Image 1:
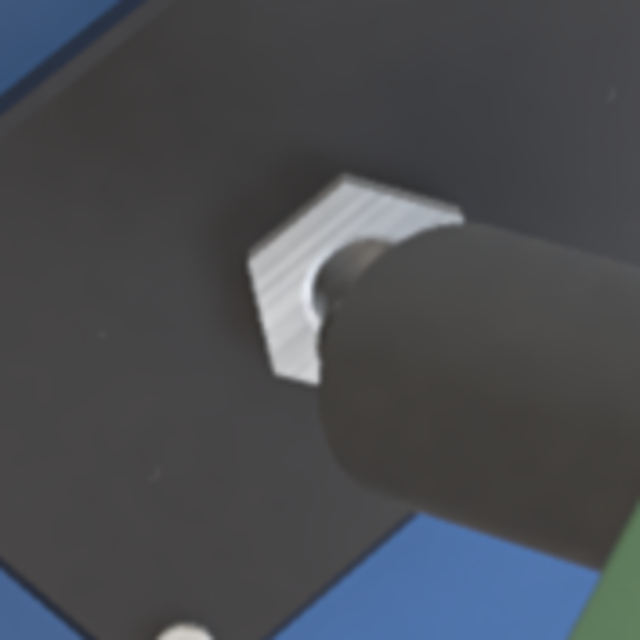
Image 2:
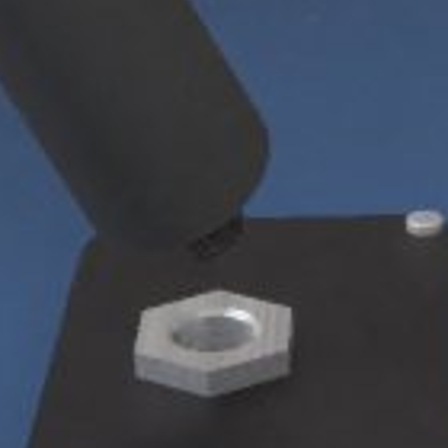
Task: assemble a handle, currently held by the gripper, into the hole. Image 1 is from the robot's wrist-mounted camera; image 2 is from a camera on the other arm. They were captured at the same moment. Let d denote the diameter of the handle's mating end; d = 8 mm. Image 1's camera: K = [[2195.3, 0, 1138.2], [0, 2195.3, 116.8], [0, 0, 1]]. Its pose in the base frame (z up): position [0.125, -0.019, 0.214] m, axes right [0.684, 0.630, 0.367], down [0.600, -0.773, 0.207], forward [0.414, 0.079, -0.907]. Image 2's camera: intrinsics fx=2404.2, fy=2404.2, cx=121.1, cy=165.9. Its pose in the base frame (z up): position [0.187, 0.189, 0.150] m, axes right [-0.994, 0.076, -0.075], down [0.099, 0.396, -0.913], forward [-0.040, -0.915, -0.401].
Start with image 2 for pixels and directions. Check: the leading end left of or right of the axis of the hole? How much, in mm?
1 mm right

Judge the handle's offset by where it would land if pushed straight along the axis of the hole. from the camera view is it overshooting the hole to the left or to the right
to the right

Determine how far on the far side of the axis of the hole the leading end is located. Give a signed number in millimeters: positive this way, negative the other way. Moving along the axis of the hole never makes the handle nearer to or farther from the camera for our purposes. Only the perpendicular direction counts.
1

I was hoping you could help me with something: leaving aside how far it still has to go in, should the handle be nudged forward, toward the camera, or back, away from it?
forward

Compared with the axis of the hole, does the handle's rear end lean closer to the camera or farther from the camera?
Closer

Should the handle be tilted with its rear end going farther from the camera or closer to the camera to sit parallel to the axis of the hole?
Farther

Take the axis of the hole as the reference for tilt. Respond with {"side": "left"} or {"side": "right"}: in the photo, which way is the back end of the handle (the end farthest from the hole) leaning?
{"side": "left"}

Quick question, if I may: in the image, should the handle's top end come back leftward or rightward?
It should come back 19° rightward.
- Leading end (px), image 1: (356, 336)
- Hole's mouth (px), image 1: (369, 294)
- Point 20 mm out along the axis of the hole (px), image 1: (382, 366)
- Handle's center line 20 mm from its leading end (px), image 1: (508, 383)
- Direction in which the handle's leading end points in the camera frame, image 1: [-0.79, -0.12, 0.60]
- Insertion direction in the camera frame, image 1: [-0.37, -0.21, 0.91]
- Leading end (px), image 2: (216, 234)
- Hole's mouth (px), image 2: (213, 329)
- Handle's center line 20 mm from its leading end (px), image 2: (148, 127)
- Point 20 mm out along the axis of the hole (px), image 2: (203, 172)
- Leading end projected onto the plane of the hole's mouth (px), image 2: (222, 324)
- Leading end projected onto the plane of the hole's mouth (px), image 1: (350, 296)
